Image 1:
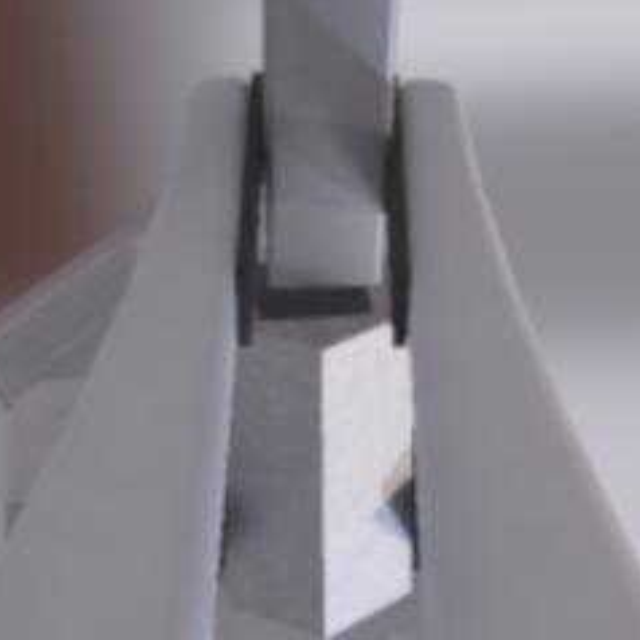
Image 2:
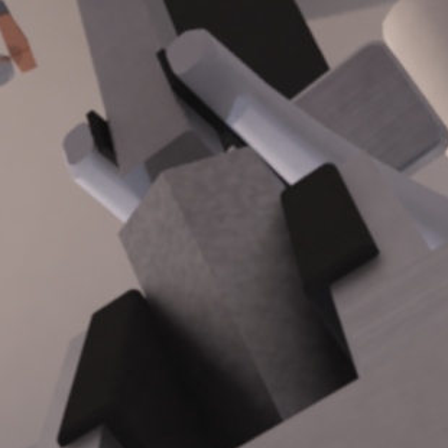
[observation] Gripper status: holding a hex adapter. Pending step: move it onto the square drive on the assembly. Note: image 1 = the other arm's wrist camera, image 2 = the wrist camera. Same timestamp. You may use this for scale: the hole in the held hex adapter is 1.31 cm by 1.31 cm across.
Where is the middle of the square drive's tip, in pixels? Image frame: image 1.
(321, 242)
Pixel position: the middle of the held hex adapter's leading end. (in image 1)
(310, 287)
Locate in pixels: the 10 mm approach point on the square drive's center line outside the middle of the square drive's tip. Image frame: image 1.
(320, 298)
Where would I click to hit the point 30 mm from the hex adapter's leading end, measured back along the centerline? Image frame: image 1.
(313, 502)
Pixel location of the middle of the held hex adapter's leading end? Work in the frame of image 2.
(201, 206)
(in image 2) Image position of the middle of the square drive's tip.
(180, 180)
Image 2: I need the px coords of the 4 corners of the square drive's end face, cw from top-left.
(119, 179), (190, 127), (238, 182), (170, 229)
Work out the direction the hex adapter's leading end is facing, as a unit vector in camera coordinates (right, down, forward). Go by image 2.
[-0.37, -0.81, 0.45]
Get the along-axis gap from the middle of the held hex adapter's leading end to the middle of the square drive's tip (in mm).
6.4 mm
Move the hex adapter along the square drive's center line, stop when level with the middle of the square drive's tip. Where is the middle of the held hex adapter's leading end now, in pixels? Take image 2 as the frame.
(192, 181)
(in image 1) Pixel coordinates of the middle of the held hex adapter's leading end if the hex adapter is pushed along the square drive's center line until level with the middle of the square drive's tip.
(310, 251)
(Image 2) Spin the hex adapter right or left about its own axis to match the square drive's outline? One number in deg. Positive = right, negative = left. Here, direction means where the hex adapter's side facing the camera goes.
-3
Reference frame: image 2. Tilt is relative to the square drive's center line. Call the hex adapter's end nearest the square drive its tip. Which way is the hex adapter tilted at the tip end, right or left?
Left
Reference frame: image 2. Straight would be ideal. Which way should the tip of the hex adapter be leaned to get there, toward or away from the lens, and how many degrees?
Away from the lens, 19°
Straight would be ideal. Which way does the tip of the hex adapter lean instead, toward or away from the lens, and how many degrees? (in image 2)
Toward the lens, 19°
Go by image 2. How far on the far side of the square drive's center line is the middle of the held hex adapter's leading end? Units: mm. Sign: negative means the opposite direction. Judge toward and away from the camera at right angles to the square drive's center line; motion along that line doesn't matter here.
+0.8
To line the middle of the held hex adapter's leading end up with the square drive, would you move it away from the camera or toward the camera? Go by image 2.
Toward
